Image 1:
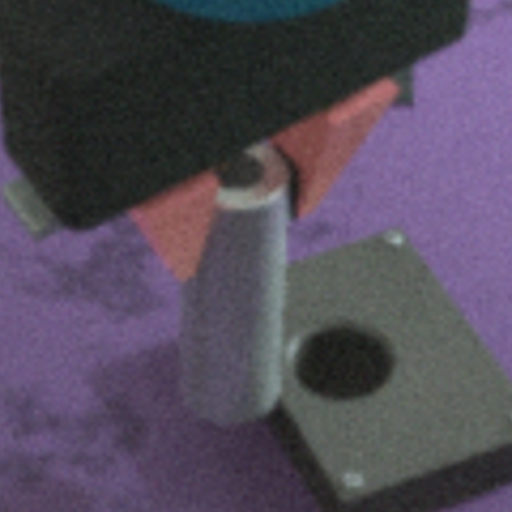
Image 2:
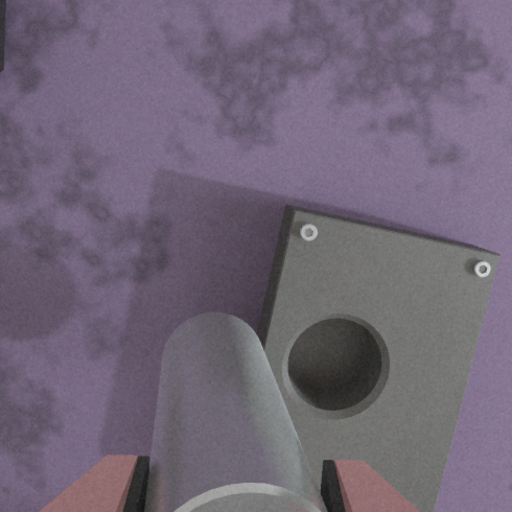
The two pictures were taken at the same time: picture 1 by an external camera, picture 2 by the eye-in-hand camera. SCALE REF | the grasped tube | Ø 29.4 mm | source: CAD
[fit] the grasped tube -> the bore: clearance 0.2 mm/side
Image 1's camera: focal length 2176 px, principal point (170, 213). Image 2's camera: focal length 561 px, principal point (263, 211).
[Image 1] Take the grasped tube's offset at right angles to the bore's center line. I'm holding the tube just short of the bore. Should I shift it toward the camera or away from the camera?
I should shift it away from the camera.

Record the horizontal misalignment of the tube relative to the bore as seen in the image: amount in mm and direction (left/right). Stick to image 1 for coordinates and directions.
34 mm left

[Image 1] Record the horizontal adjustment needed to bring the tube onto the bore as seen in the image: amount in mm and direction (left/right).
34 mm right

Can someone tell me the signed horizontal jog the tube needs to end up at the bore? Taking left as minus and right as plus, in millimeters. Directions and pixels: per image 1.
+34 mm

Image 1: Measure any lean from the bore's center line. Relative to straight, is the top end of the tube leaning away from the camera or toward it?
It leans 2 degrees away from the camera.

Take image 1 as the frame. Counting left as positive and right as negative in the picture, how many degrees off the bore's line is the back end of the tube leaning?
-2°

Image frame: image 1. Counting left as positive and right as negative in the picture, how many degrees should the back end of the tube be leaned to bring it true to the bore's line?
2°
